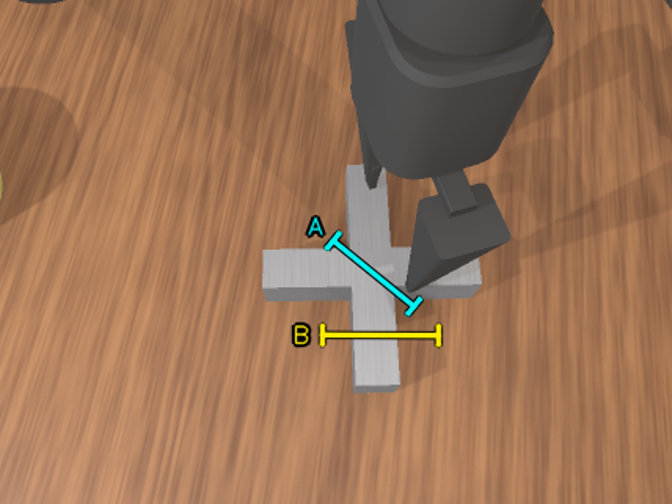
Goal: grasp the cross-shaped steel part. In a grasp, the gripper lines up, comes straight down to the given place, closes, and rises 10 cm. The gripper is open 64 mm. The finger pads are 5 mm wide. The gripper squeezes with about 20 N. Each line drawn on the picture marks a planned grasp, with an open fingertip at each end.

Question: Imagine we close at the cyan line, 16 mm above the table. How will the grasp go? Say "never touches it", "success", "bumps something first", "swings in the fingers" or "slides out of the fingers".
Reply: success
